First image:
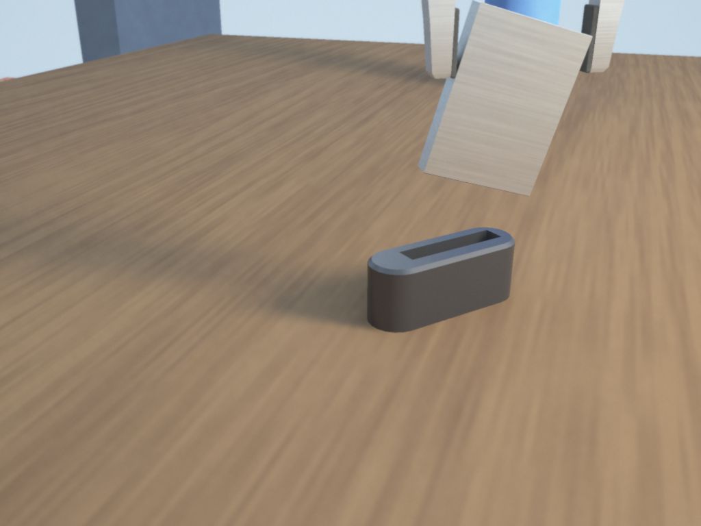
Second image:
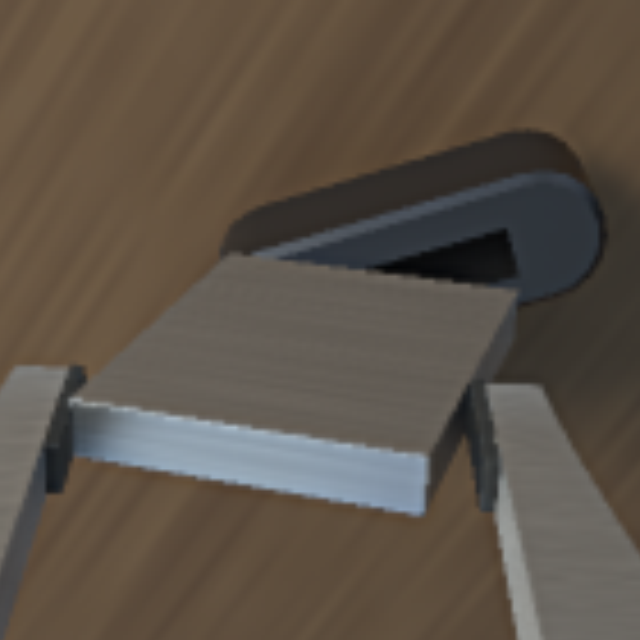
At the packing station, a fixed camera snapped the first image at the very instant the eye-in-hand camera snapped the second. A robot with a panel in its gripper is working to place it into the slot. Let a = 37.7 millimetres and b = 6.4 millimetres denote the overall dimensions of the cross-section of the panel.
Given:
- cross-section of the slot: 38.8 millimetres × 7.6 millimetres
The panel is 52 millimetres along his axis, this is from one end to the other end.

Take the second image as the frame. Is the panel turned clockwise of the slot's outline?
Yes.
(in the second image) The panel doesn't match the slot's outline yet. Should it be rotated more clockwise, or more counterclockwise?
It should be rotated more counterclockwise.
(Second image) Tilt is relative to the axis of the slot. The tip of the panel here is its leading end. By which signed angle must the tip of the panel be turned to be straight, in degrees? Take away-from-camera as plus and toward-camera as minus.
-4°
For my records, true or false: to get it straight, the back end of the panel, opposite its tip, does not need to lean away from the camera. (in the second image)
False
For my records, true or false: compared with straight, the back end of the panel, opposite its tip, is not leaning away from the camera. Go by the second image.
True
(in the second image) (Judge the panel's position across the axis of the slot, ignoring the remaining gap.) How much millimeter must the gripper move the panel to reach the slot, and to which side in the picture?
1.7 mm to the right
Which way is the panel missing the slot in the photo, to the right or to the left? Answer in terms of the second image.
It's missing it to the left.
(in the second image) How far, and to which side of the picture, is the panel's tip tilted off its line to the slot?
15° to the right
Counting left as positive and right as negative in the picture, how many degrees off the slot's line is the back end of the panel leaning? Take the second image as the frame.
15°
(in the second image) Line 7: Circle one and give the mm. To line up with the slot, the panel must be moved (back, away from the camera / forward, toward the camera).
Back, away from the camera, 9.3 mm
